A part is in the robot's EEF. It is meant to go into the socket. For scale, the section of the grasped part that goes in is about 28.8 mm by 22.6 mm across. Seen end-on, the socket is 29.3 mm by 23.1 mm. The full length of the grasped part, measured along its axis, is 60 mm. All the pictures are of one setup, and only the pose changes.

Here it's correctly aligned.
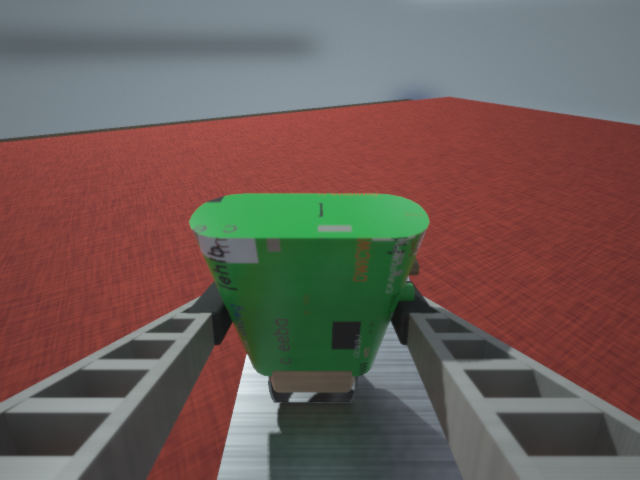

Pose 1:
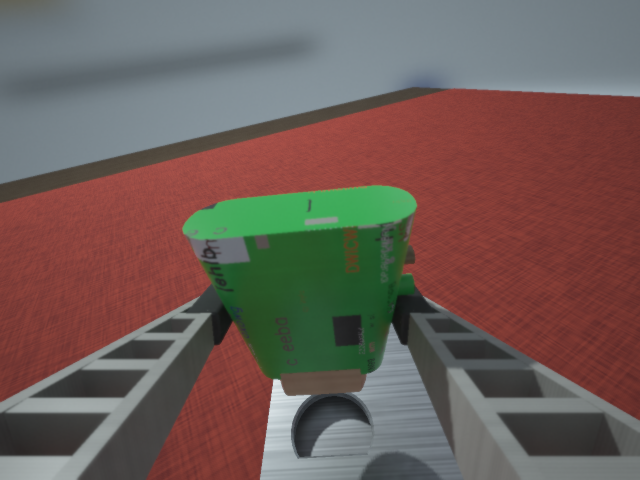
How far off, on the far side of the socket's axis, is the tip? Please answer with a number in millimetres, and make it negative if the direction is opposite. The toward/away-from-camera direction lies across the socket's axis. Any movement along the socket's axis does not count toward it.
4.7
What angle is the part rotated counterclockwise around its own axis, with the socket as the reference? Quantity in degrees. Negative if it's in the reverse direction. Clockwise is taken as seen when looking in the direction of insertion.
0
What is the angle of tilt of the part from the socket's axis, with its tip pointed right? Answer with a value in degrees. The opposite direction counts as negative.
-1

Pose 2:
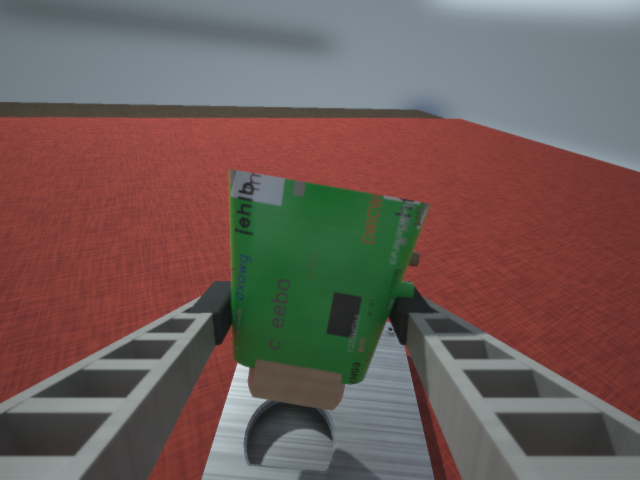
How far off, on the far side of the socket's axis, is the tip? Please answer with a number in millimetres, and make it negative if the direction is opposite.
3.5
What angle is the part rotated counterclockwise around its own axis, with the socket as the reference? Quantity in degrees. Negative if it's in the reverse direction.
-2
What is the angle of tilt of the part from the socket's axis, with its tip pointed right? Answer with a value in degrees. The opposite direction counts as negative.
-4

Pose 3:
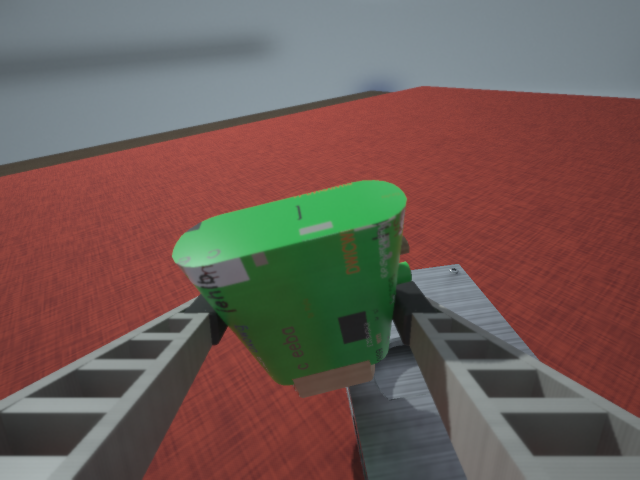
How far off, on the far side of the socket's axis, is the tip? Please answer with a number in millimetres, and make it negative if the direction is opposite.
-10.0
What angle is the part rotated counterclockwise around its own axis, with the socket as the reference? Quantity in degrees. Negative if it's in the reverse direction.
1
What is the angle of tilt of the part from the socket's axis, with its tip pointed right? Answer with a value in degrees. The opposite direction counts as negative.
7
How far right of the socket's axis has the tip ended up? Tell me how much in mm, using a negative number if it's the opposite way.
-28.2

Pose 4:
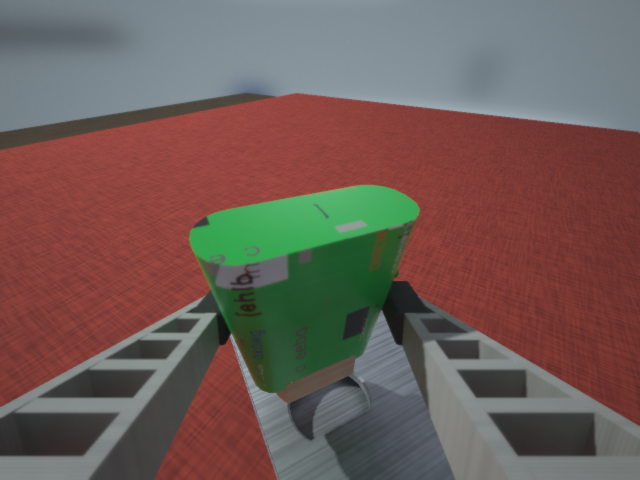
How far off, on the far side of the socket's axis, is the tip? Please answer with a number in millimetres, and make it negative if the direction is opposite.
2.2
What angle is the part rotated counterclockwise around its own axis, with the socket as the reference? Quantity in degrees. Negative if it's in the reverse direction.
-1
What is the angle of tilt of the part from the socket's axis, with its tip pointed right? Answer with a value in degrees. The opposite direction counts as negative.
-1
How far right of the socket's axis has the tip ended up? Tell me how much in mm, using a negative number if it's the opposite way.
-7.0

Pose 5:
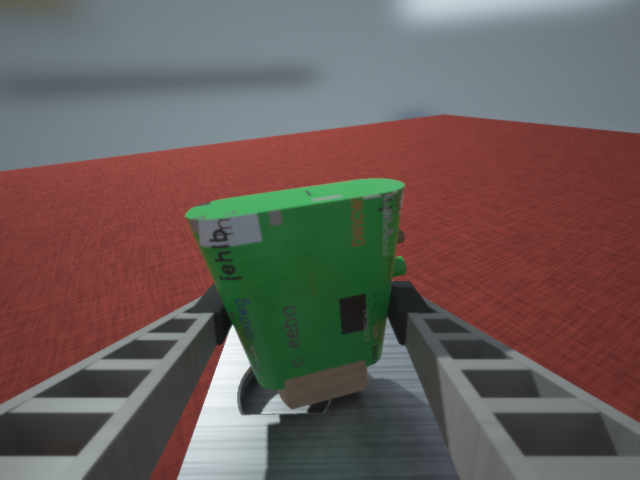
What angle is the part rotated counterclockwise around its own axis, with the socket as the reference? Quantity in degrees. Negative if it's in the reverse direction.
14
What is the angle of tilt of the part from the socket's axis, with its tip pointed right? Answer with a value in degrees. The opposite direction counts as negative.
3
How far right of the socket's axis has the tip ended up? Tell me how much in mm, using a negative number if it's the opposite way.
12.0
